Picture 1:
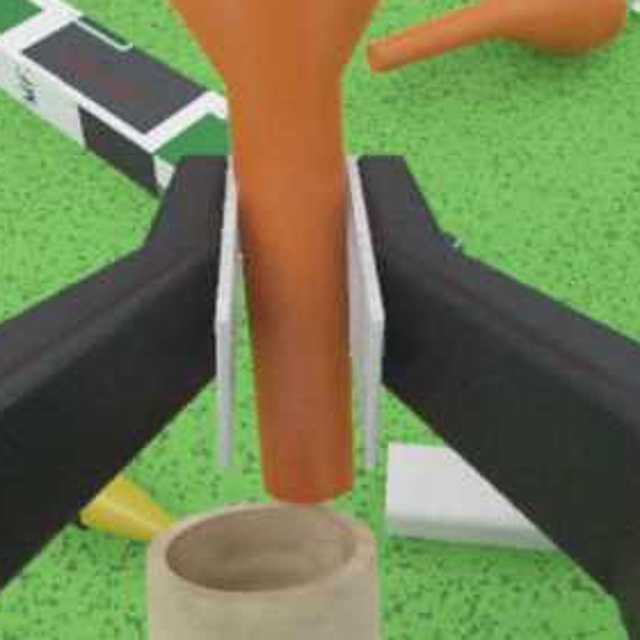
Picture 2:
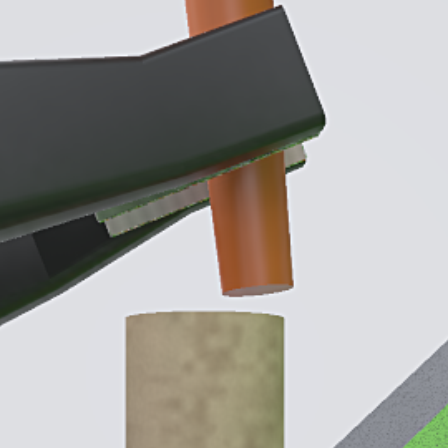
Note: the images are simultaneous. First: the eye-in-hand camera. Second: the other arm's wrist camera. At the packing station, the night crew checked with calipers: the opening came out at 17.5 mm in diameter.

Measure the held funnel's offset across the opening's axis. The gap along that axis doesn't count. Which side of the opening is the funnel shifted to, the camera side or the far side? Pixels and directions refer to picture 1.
The far side, 6.6 mm.

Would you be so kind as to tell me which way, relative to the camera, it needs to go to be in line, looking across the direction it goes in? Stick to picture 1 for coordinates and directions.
Toward the camera

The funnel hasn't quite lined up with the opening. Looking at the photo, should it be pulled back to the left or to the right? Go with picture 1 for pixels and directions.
It should be pulled back to the left.

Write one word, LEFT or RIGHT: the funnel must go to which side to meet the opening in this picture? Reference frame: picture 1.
LEFT

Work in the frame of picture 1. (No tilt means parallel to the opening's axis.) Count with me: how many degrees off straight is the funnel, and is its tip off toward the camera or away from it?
6 degrees, away from the camera.

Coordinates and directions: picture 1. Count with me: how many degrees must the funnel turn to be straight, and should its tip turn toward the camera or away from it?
6 degrees, toward the camera.

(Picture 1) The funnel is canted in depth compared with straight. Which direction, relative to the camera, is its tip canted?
Away from the camera
